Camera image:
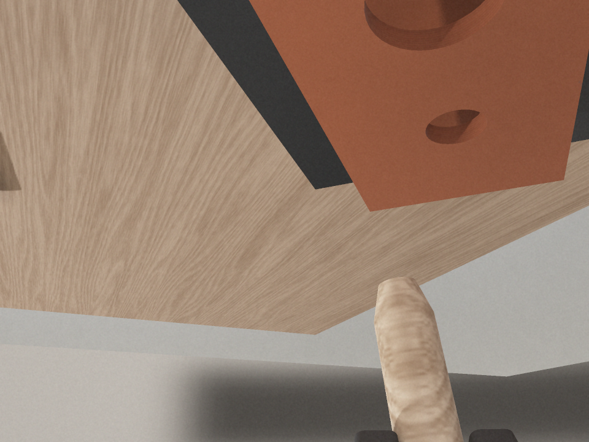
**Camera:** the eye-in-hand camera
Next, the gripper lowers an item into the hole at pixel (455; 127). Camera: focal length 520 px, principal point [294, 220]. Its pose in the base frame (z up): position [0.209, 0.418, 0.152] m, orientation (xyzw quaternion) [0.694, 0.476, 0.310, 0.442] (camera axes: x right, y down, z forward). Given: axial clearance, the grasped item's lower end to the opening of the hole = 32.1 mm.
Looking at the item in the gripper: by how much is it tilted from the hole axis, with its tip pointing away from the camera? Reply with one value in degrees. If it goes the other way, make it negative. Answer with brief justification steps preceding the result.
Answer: Tip at [397, 284]
20 mm back along its center line: [417, 385]
If it were straight, that would be at [406, 387]
The difference has a component of 0.7 px toward the camera
At about 0.78 px/mm, that's 0.7 / 0.78 = 0.9 mm
Its back end leans asin(0.9 / 20) = 3° that way, so its tip points away from the camera
Answer: +3
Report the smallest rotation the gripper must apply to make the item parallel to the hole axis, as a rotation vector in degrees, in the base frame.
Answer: [6, 2, 0]
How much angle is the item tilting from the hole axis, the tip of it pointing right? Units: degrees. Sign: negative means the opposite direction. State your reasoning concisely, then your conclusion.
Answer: Tip at [397, 284]
20 mm back along its center line: [417, 385]
If it were straight, that would be at [406, 387]
The difference has a component of 10.9 px right
At about 5.5 px/mm, that's 10.9 / 5.5 = 2.0 mm
Its back end leans asin(2.0 / 20) = 6° that way, so its tip points left
Answer: -6
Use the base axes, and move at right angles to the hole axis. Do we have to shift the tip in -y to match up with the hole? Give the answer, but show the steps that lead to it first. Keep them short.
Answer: Move right ≈ 15.8 mm, along [0.08, 1.00, 0.00]
Move away from the camera ≈ -3.9 mm, along [1.00, -0.08, 0.00]
y: 15.8 × 1.0 + -3.9 × -0.08 = 16.1 mm
Answer: no
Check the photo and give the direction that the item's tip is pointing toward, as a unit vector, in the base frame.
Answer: [0.04, -0.10, -0.99]
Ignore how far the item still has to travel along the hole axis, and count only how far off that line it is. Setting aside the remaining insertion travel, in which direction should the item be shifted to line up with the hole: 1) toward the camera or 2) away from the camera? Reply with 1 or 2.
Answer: 1
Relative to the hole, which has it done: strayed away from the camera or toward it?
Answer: away
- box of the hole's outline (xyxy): [425, 109, 487, 144]
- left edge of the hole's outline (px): [425, 132]
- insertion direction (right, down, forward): [-0.01, -0.91, 0.42]
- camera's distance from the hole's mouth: 11.8 cm
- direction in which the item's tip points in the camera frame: [-0.09, -0.87, 0.48]
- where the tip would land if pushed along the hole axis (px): [384, 148]
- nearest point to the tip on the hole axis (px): [479, 270]
